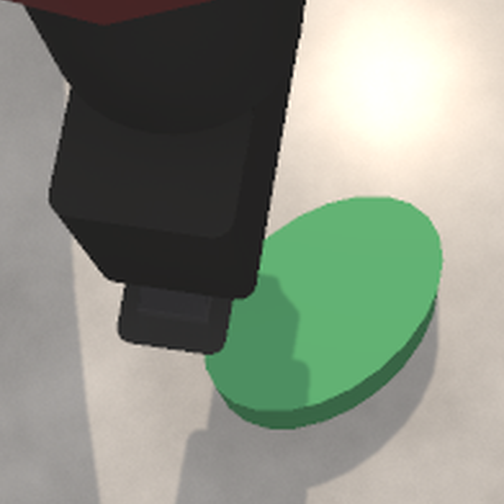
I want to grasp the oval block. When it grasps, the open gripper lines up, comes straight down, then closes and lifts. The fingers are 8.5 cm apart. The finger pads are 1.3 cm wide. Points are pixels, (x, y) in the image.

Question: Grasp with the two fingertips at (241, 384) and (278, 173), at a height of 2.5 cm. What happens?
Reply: A finger hits the oval block on the way in.
